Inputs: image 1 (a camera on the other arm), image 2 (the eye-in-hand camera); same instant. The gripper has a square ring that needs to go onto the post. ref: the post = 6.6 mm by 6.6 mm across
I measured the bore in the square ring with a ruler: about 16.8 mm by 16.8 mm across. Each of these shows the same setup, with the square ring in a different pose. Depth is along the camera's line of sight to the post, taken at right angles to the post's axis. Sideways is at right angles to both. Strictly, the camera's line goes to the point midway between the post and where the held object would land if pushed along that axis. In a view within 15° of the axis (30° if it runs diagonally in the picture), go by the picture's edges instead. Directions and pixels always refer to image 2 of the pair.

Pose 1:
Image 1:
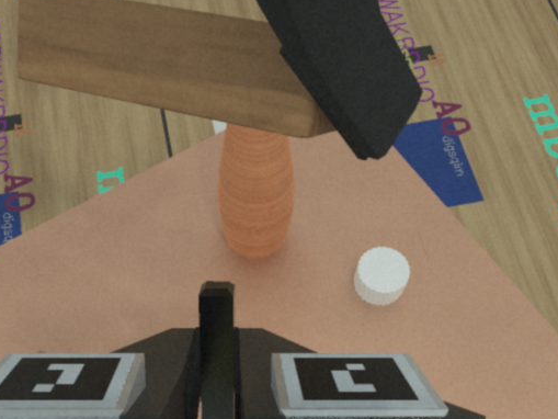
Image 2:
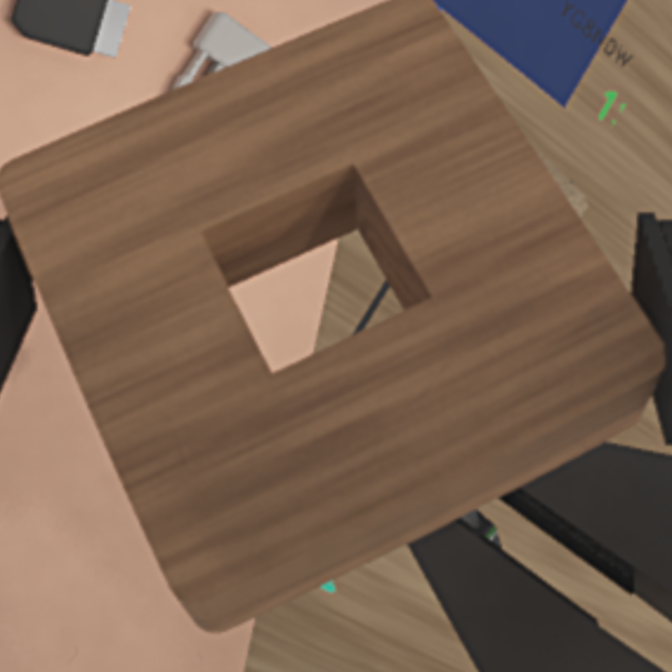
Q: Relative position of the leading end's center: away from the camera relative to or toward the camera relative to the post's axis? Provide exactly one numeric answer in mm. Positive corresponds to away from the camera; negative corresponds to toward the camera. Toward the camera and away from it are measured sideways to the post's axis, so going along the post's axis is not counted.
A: +6.9
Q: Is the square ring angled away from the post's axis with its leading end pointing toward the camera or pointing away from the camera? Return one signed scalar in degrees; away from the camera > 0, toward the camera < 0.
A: -2
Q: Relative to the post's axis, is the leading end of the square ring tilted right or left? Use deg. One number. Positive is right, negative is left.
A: -9
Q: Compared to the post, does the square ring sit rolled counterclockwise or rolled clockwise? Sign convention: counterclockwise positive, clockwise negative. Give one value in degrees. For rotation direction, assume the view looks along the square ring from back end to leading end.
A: -20
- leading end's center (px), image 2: (322, 324)
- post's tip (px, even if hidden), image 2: (412, 439)

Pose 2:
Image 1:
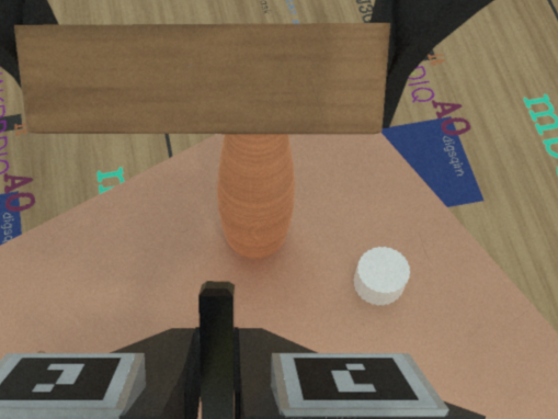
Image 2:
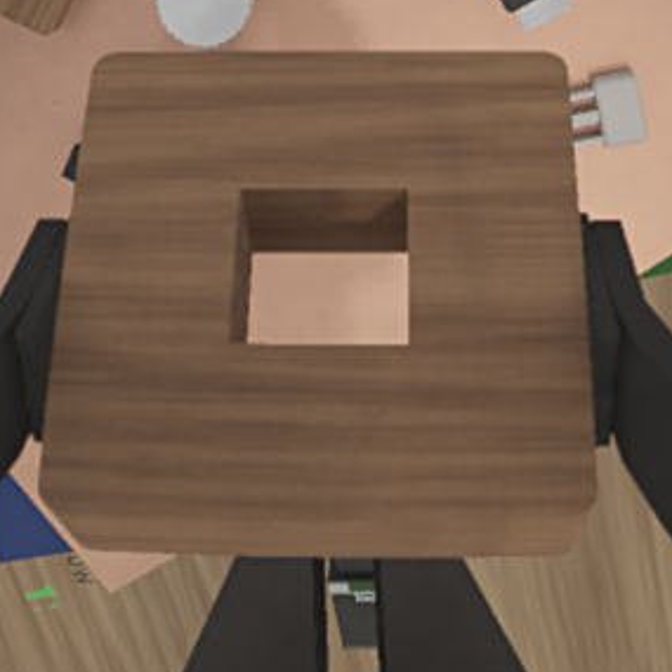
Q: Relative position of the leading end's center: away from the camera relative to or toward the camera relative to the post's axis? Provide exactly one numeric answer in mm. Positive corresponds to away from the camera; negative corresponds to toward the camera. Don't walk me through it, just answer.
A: 0.0
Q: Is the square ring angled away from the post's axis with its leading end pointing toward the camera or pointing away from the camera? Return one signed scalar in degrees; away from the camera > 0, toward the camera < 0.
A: 0
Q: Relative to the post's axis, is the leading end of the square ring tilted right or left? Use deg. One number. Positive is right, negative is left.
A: 0
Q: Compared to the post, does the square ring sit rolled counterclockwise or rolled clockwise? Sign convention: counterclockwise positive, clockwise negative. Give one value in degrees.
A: 0
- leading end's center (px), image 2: (327, 324)
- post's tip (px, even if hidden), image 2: (340, 424)

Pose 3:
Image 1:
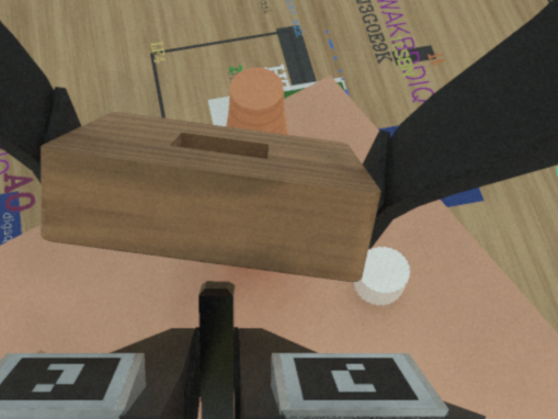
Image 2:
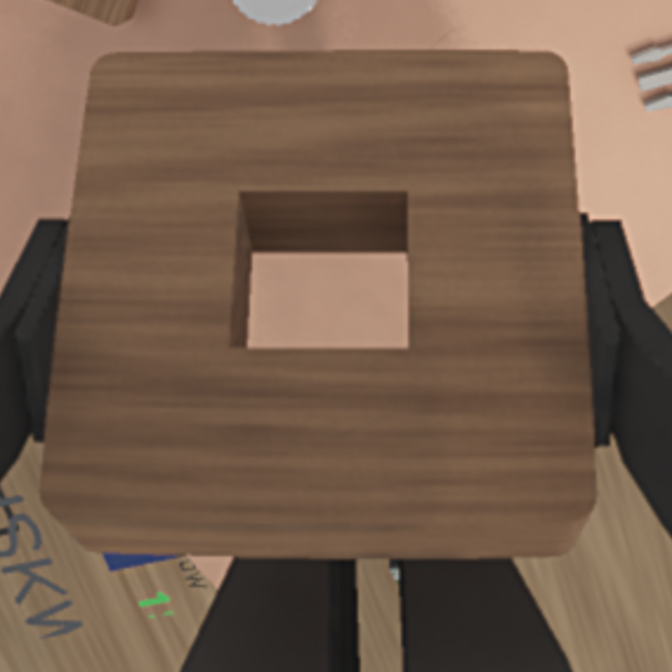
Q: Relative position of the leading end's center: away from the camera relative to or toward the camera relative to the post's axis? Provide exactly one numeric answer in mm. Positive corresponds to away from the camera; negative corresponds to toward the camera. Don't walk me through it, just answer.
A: +2.2
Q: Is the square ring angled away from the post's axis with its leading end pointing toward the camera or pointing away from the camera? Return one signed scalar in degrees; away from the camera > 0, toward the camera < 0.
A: +4
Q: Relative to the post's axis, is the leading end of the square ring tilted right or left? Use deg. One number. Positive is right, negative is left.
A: -6
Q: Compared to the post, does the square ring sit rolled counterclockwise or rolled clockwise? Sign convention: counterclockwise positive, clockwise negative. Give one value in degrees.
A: 0
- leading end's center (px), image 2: (327, 324)
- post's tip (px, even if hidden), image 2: (352, 384)

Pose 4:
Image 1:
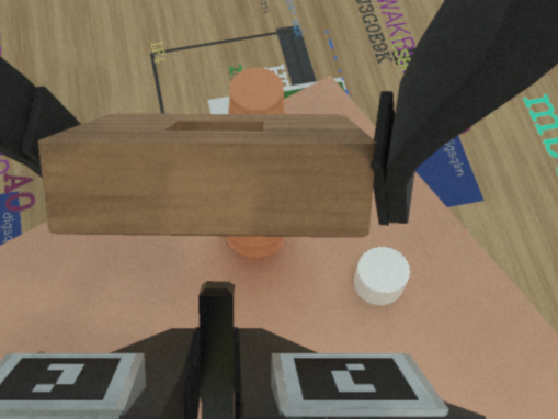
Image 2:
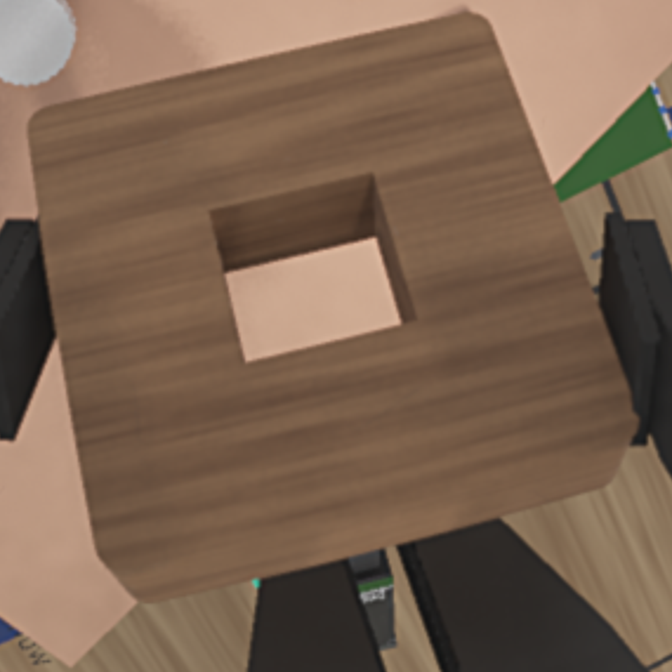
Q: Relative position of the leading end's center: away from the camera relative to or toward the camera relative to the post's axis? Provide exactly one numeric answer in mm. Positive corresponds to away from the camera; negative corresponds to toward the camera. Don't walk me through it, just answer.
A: +4.3
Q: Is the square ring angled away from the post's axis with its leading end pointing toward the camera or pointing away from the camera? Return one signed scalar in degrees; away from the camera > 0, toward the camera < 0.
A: 0
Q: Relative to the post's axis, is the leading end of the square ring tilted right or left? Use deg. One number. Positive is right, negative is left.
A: 0
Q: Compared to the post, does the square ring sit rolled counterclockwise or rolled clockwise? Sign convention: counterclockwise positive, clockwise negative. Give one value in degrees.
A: 0
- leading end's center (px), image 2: (318, 324)
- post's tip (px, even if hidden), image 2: (334, 410)
